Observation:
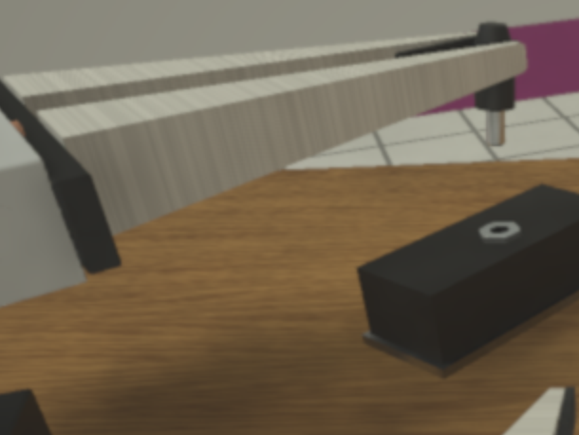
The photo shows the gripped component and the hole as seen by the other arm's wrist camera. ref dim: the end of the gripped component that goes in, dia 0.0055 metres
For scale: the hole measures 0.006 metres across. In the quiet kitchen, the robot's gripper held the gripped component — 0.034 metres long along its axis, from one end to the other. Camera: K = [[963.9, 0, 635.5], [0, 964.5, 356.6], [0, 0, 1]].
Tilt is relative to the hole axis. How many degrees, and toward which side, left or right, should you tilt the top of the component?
5.7 degrees, left
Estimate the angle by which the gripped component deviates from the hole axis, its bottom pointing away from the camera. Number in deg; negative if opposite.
-2.8
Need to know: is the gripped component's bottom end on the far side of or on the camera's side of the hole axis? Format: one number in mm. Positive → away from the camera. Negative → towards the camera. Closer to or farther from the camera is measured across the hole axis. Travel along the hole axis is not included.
+3.9
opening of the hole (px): [499, 229]
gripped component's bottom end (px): [496, 144]
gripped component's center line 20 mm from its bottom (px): [494, 74]
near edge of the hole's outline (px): [499, 233]
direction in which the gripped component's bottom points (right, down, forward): [-0.04, 0.89, 0.46]
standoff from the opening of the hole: 24.8 mm
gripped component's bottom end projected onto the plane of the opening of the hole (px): [506, 224]
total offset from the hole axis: 4.4 mm
